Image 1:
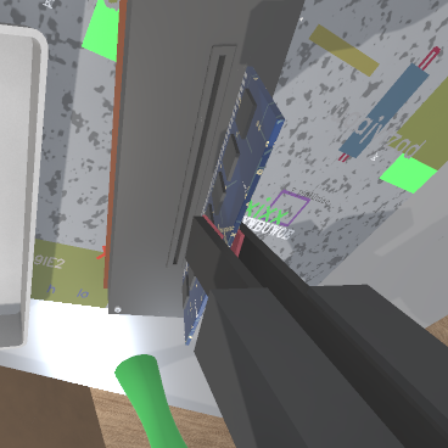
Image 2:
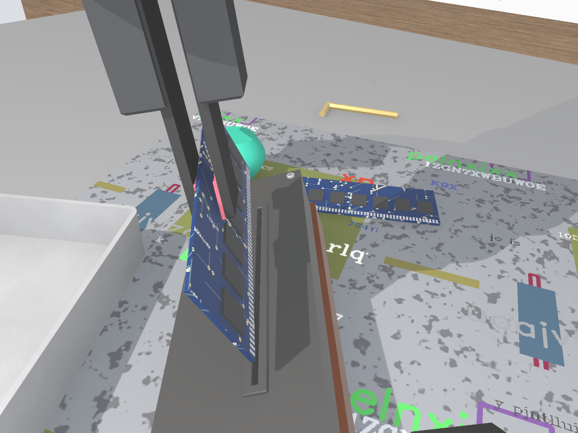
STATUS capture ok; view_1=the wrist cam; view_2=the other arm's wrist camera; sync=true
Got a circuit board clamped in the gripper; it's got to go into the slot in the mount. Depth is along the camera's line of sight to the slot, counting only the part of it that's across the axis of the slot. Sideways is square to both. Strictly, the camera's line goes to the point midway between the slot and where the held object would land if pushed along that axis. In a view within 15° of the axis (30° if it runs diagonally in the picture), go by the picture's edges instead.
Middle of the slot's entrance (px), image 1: [194, 181]
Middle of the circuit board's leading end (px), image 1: [208, 198]
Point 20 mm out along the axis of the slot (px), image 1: [206, 203]
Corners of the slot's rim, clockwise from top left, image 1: [218, 62], [224, 62], [177, 261], [173, 261]
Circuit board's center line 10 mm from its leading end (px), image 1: [210, 213]
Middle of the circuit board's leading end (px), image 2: [250, 246]
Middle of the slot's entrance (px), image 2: [257, 276]
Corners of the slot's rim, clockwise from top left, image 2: [257, 210], [261, 209], [257, 377], [251, 379]
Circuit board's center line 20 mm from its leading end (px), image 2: [226, 211]
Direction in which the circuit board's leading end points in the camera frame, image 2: [0.38, 0.66, 0.65]
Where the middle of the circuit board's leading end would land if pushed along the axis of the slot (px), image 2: [261, 275]
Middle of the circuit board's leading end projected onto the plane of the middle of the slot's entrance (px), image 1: [198, 180]
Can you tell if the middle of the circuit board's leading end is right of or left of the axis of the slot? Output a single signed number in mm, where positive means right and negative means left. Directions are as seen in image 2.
+1.8
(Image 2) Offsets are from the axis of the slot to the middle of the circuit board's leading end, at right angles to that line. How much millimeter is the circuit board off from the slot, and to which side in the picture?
1.8 mm to the right
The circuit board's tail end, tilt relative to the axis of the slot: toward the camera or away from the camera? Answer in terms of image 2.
Toward
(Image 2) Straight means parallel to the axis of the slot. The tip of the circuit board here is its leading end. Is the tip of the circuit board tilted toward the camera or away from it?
away
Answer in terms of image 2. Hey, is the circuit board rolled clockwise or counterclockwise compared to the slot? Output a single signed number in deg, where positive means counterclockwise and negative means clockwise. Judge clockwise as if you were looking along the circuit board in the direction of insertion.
0
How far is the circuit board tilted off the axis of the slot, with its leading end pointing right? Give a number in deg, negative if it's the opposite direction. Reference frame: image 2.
+10
